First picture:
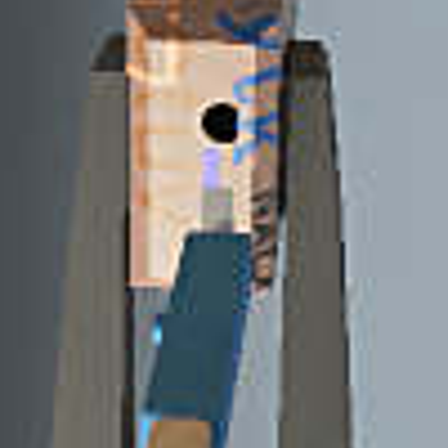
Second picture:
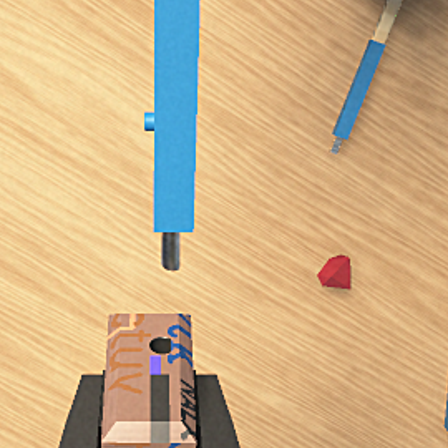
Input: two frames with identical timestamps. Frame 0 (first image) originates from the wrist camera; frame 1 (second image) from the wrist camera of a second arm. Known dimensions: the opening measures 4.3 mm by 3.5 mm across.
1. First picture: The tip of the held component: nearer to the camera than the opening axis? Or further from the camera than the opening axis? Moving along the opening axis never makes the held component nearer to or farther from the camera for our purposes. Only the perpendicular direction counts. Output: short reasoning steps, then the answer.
The first picture: leading end at (224, 236), opening at (223, 123)
The second picture: leading end at (172, 265), opening at (162, 345)
Let g be the gap along the axis, d the offset away from the first picture's camera, and s the offset to the right in the first picture
s ≈ 1.8 mm
In the first picture it looks 10.5 mm out along the axis: 0.42 g + 0.91 d - 0.01 s = 10.5
In the second picture it looks 12.7 mm out along the axis: 0.74 g - 0.67 d - 0.08 s = 12.7
Solving: g = 19.6 mm, d = 2.5 mm
Answer: Further
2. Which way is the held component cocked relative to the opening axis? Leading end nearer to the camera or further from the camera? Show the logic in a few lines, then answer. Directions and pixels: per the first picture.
If it were straight, the held component would be seen about 28° from end-on
It's seen about 20° from end-on
Its back end leans 28 - 20 = 8° nearer to the camera, so its leading end points further from the camera
Answer: Further
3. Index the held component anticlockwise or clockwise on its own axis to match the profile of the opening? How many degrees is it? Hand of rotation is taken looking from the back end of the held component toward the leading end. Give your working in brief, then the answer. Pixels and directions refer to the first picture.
Across its leading end, its midline runs from (210, 235) to (237, 236)
Matched to the opening, that would run from (210, 235) to (237, 236)
So it's rolled about 0°
Answer: 0°
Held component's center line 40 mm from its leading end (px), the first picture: (190, 401)
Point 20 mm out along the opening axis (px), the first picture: (208, 212)
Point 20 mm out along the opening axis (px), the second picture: (163, 253)
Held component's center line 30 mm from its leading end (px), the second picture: (175, 81)
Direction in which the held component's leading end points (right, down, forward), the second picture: [0.00, 0.83, 0.55]
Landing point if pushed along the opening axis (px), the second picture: (170, 355)
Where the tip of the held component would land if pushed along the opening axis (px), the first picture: (237, 147)
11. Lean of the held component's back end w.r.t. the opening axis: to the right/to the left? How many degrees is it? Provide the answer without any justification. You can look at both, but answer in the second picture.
0°
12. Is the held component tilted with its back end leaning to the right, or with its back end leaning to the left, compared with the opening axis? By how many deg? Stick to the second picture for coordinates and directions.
0°
